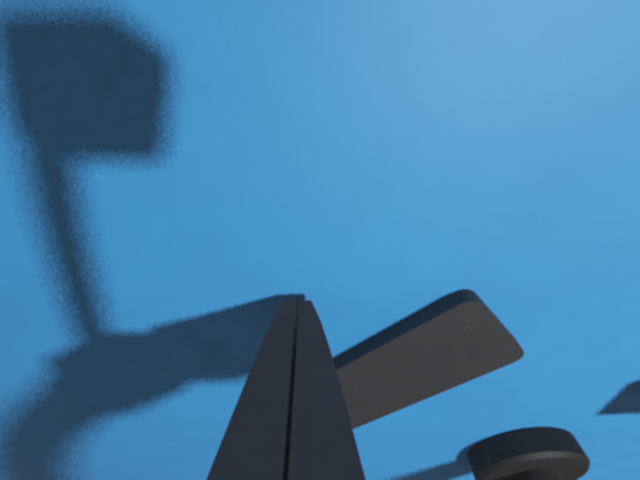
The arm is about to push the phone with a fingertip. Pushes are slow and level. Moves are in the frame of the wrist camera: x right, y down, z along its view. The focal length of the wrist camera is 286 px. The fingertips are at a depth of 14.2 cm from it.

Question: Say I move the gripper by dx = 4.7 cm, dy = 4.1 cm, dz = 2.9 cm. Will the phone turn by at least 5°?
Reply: No.

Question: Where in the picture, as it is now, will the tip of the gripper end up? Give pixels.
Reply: [381, 365]

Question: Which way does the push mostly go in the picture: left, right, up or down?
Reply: right

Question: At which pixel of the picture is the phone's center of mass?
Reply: [392, 374]

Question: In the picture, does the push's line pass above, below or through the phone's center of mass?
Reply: Through it
